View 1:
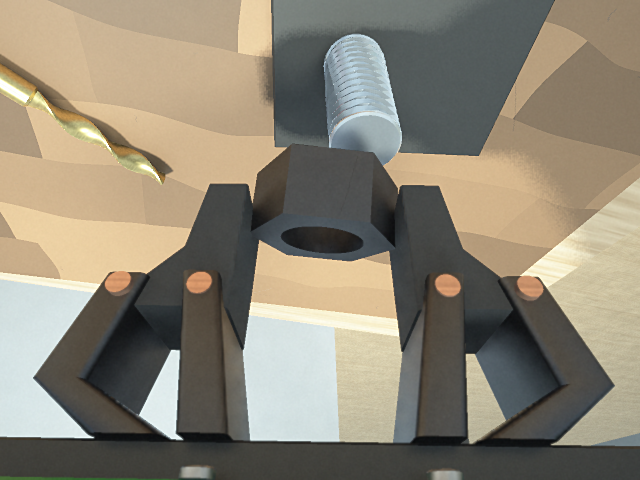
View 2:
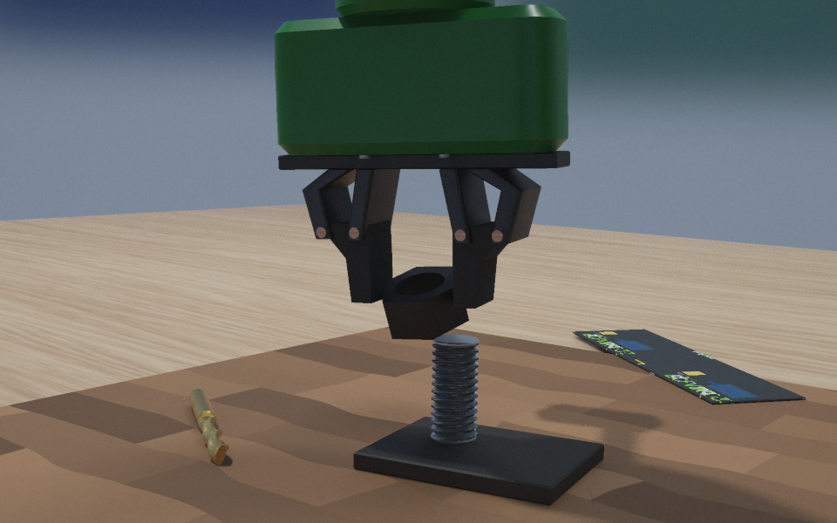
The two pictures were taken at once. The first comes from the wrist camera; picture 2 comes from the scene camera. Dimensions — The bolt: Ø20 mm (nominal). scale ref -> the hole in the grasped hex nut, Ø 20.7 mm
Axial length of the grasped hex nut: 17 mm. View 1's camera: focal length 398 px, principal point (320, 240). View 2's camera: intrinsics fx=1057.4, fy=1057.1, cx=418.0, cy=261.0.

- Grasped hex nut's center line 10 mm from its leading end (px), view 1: (324, 215)
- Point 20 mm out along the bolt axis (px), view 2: (456, 290)
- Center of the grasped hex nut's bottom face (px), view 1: (328, 179)
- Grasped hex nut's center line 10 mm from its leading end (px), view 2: (423, 299)
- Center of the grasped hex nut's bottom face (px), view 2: (428, 320)
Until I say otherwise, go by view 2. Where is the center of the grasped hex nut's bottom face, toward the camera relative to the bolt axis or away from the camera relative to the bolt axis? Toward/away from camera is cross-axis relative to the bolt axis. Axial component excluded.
Toward
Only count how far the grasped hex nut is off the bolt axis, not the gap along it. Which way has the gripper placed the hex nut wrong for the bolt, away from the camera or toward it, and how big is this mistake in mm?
Toward the camera, 1.0 mm.
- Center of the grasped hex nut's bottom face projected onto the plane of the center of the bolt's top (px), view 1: (327, 160)
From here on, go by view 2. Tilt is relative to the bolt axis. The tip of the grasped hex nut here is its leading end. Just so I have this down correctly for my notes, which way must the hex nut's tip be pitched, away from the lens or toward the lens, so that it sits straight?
Toward
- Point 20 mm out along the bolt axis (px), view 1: (373, 199)
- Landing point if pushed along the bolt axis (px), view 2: (428, 338)
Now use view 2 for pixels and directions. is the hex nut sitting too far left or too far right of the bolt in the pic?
too far left
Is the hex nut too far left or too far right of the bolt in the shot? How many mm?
Left, 11.2 mm
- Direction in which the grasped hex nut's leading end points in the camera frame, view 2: [0.22, 0.90, 0.38]
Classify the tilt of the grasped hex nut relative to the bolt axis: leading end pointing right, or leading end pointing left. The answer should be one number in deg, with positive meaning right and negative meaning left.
13
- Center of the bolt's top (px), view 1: (365, 144)
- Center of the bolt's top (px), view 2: (455, 338)
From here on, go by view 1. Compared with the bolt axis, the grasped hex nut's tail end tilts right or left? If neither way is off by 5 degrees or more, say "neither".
Left
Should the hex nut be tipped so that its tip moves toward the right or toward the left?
Its tip should move toward the left.
